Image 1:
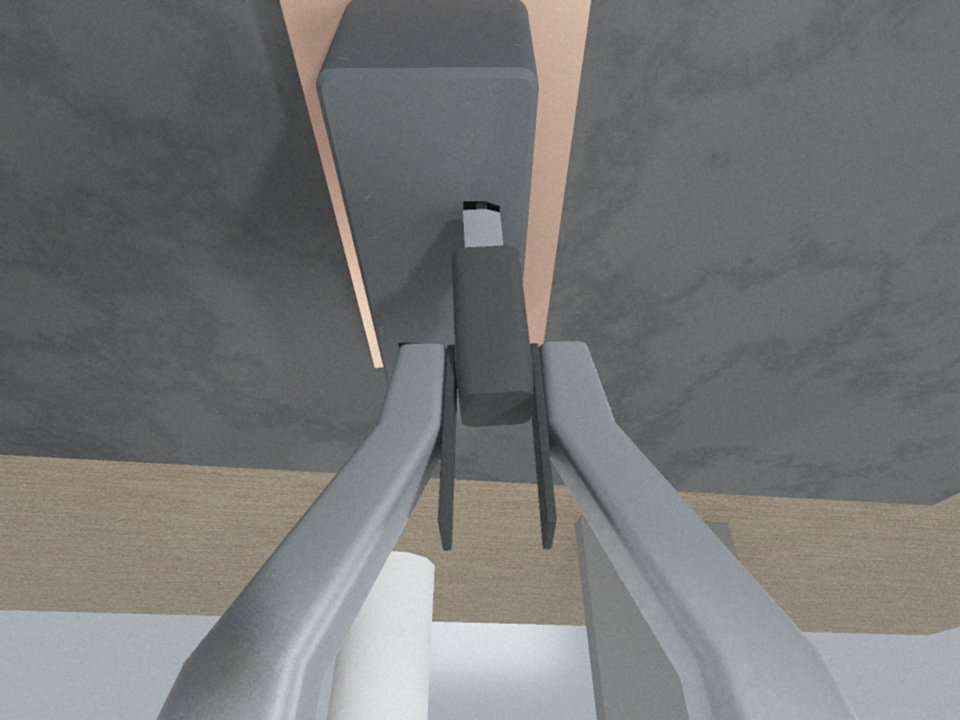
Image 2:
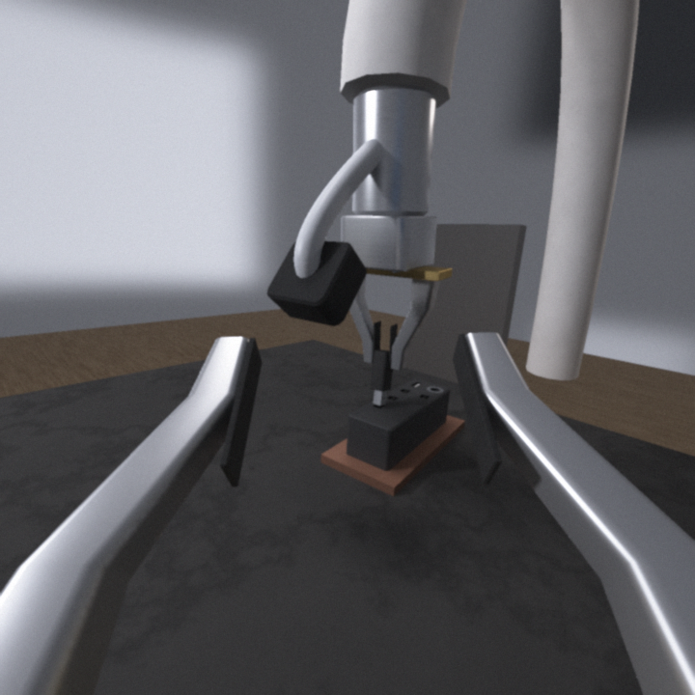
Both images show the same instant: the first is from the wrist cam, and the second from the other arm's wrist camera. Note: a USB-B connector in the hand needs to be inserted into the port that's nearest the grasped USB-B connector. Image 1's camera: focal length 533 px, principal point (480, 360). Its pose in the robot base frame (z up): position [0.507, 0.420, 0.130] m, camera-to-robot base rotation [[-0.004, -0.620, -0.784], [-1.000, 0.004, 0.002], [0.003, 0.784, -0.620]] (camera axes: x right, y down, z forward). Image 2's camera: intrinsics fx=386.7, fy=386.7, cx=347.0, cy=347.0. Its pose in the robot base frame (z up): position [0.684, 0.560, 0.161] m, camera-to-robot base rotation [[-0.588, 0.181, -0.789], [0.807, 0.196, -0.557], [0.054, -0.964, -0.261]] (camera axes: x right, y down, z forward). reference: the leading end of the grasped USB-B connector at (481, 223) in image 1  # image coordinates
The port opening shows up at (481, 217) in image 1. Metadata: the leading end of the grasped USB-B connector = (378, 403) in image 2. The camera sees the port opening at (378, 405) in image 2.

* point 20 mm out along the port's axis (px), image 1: (482, 285)
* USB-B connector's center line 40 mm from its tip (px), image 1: (495, 400)
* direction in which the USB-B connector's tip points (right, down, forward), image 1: [-0.06, -0.87, 0.50]
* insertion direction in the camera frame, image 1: [0.00, -0.78, 0.62]
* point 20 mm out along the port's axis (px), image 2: (380, 381)
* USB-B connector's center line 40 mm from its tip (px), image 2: (384, 353)
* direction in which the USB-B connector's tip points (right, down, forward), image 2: [-0.10, 0.99, 0.11]
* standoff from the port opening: 1.6 mm
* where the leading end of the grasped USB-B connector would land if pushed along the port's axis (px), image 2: (378, 405)
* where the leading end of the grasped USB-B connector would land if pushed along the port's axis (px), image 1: (481, 218)
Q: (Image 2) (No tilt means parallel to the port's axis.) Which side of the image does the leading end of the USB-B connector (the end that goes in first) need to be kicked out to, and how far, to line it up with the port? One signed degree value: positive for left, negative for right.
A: -2°
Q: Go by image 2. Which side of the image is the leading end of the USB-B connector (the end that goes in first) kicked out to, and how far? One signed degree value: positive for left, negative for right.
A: 2°
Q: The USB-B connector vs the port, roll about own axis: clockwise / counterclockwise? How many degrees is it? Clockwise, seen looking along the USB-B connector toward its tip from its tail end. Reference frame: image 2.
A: counterclockwise, 1°
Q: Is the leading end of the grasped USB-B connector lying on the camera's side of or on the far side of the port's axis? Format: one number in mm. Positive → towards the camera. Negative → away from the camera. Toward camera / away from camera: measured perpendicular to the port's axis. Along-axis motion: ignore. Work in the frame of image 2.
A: 0.0
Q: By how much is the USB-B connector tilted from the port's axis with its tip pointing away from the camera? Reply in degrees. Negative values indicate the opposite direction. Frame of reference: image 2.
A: -9
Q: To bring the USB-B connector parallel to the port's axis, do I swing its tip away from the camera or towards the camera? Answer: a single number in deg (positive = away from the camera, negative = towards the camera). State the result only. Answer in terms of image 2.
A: 9
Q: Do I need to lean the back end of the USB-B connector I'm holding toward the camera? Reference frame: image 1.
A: Yes.
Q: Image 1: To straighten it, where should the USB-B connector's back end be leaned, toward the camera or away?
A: It should be leaned toward the camera.
